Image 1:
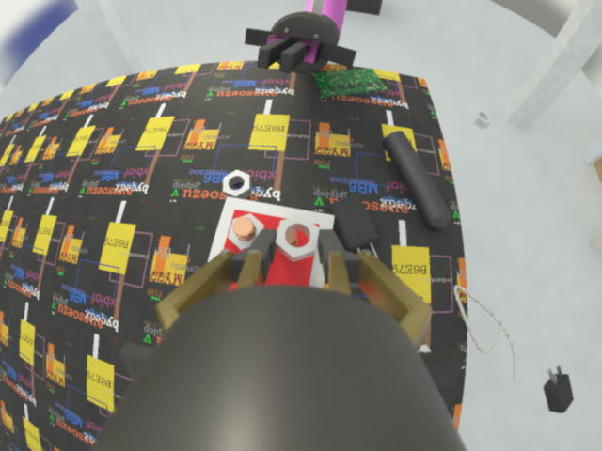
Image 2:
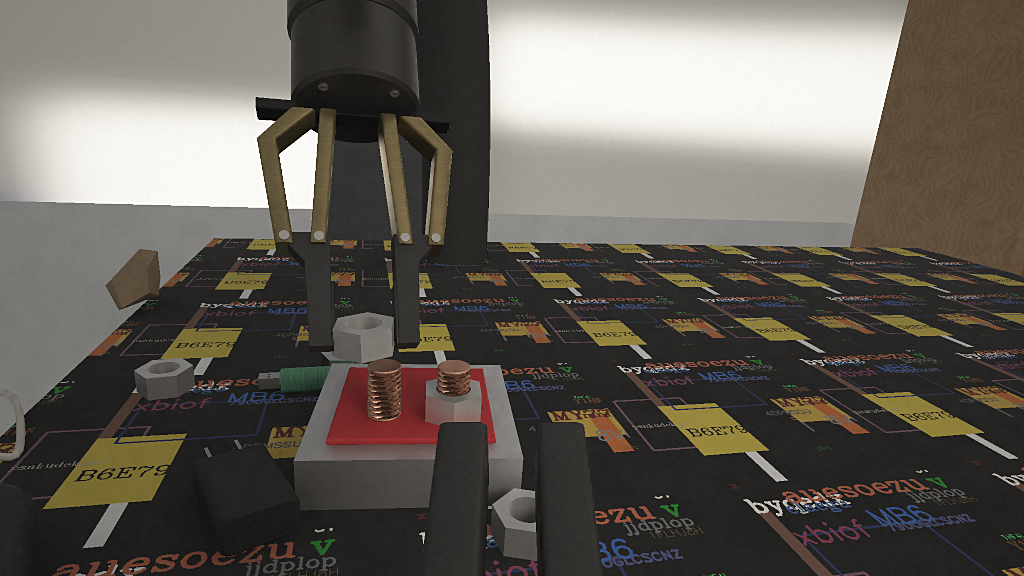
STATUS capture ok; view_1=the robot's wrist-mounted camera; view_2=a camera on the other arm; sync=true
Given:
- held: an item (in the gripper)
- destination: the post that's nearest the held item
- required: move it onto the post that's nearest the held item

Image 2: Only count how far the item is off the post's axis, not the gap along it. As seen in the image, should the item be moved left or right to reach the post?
Right
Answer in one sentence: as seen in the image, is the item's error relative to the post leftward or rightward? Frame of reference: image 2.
Its error is leftward.
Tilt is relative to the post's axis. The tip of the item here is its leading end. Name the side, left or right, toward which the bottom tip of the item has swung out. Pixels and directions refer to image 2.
right
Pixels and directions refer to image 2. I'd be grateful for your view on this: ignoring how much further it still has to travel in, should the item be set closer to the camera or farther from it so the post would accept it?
closer
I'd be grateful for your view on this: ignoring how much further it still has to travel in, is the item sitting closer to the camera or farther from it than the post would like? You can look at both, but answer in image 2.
farther
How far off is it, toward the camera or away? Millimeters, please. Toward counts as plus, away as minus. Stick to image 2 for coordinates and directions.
-6 mm
